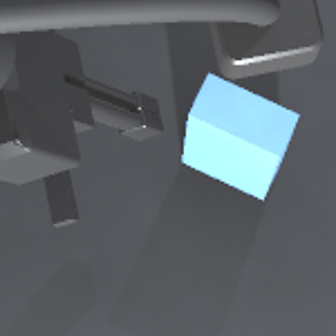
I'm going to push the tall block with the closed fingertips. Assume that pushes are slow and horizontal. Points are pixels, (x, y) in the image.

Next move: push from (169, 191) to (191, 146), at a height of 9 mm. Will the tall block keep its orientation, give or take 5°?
No
